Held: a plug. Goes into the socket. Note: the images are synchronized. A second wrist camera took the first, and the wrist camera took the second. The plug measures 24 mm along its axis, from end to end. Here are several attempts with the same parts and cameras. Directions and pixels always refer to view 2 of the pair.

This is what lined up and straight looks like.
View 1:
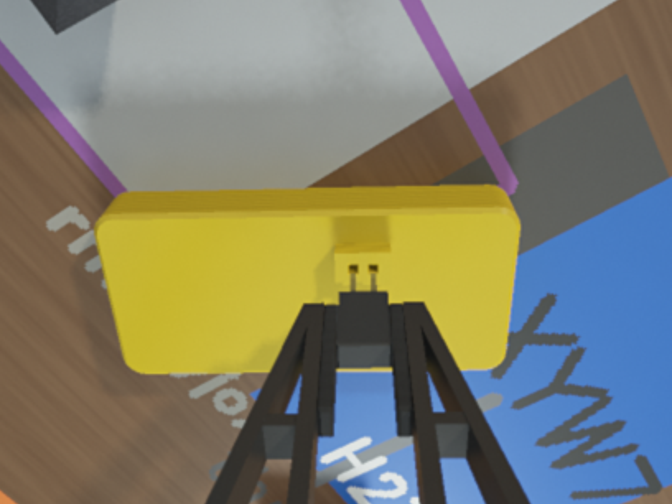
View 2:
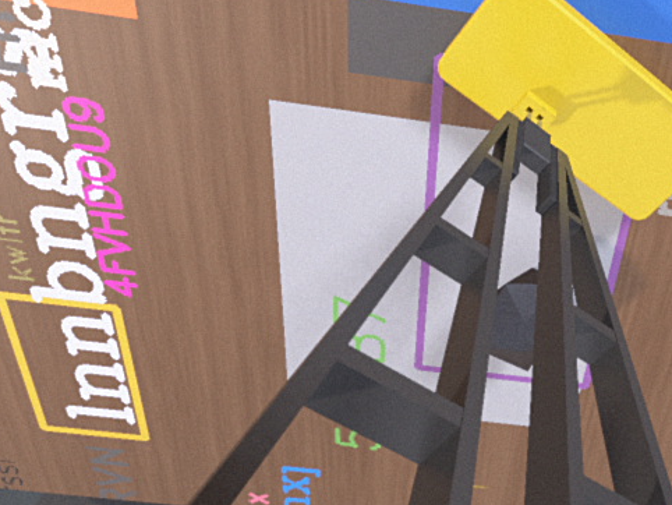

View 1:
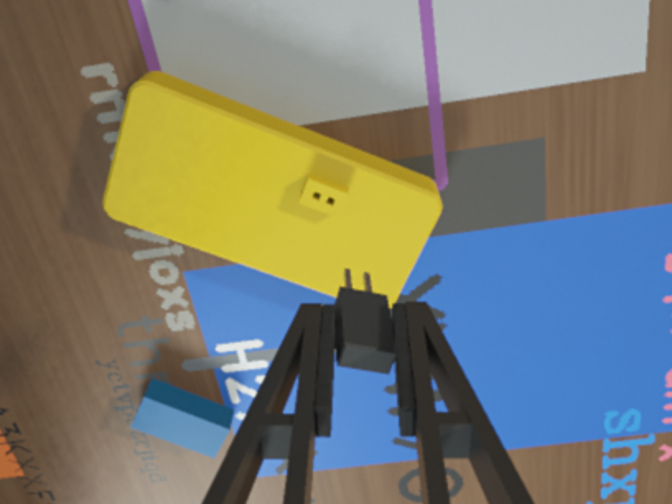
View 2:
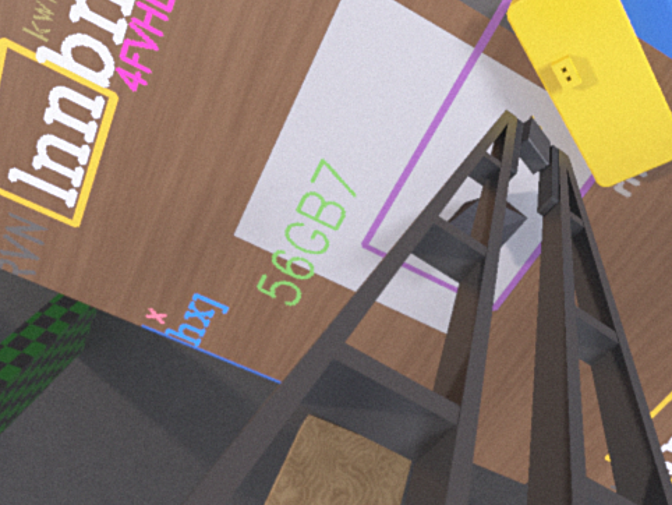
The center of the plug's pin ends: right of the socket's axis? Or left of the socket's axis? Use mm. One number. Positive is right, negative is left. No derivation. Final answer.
-8.3
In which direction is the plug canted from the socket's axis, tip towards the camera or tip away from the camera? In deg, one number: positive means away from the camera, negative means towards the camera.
5
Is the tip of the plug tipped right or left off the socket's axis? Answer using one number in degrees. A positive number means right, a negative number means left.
0
